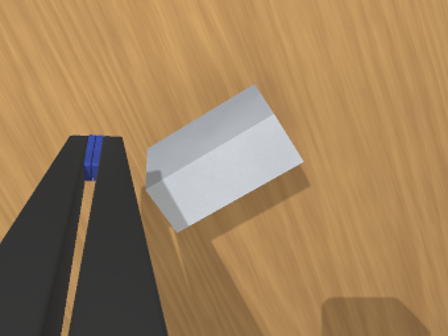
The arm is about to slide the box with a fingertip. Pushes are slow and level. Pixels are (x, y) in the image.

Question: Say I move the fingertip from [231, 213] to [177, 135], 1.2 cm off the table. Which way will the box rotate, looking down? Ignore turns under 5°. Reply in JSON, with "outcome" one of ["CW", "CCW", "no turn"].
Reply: {"outcome": "CW"}

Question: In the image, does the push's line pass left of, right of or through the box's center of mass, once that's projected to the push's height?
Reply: Left of it

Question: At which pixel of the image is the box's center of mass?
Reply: [217, 154]

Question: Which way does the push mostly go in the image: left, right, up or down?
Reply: up
